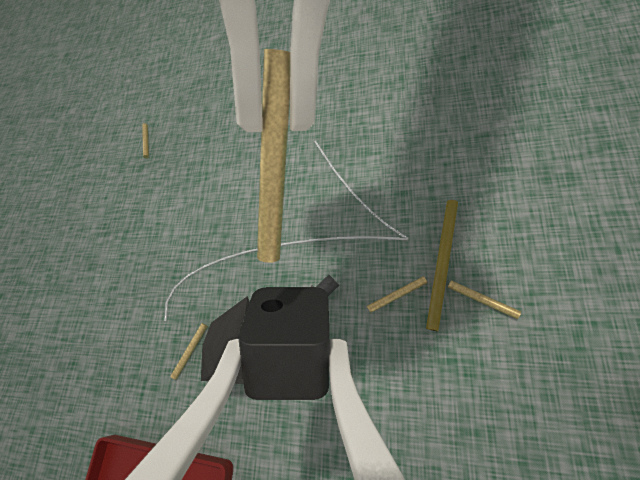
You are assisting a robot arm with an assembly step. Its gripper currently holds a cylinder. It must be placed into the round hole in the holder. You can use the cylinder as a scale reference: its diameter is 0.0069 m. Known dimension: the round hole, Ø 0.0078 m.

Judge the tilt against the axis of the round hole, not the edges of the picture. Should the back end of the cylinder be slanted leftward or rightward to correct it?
It should be slanted leftward.
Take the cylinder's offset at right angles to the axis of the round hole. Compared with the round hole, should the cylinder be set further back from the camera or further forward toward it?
Further back
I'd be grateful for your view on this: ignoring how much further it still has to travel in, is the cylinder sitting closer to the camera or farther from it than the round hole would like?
closer
